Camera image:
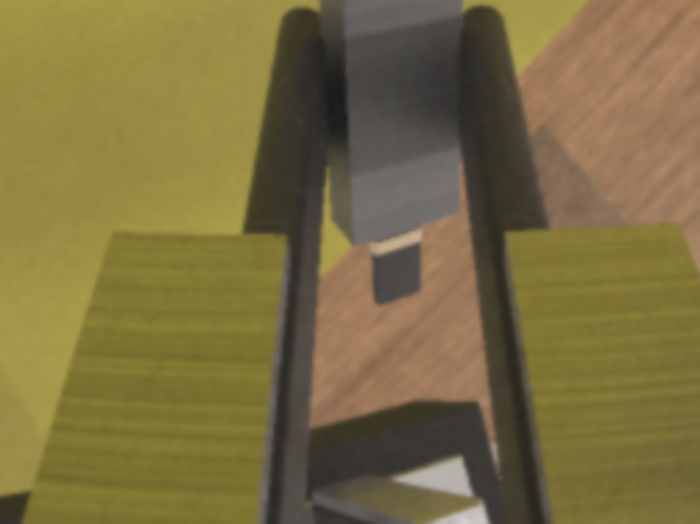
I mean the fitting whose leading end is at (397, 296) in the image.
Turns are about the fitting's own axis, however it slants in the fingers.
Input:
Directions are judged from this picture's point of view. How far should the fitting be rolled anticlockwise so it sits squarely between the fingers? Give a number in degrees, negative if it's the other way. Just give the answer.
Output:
-27
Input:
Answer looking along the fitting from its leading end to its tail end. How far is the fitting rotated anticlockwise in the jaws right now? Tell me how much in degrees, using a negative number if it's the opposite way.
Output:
-27
